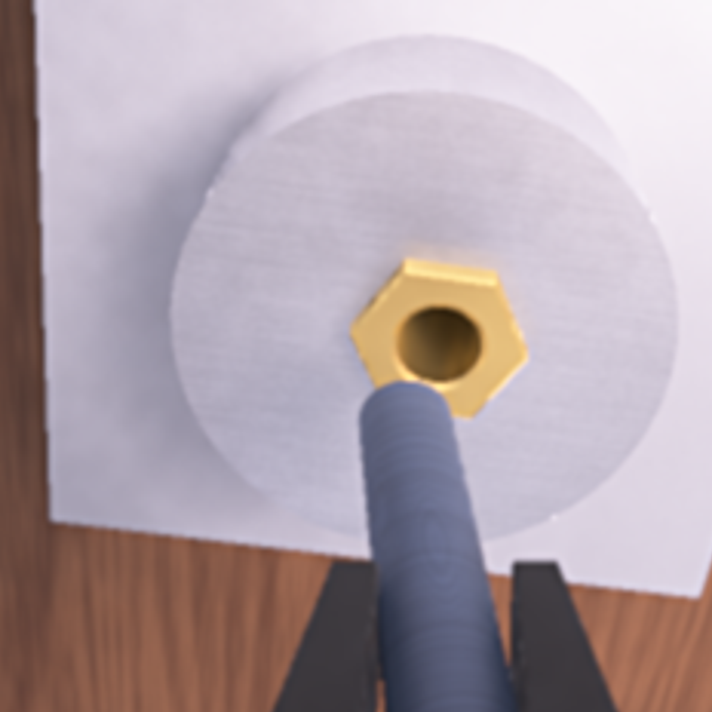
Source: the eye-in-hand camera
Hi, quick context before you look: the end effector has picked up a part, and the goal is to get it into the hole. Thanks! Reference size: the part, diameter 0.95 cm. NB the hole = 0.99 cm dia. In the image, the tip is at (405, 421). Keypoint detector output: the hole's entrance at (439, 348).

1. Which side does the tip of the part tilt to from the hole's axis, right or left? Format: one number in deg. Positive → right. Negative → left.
-6
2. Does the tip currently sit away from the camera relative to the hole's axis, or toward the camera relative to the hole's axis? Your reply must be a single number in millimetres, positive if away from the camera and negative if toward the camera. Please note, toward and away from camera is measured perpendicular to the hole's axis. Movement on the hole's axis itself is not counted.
0
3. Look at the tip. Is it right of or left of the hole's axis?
left
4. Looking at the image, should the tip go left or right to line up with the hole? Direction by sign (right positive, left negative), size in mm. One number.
+3
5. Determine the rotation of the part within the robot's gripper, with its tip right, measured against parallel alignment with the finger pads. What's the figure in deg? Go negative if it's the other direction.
-6
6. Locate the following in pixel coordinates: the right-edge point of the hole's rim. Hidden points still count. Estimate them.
(482, 349)
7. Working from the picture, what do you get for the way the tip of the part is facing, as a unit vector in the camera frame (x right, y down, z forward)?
[-0.11, -0.52, 0.85]
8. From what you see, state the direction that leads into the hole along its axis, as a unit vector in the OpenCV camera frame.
[0.00, -0.52, 0.85]
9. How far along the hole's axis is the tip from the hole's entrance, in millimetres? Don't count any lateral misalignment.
17 mm
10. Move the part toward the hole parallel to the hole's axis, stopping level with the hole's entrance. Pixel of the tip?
(409, 345)
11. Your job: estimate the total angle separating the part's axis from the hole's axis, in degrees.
6°
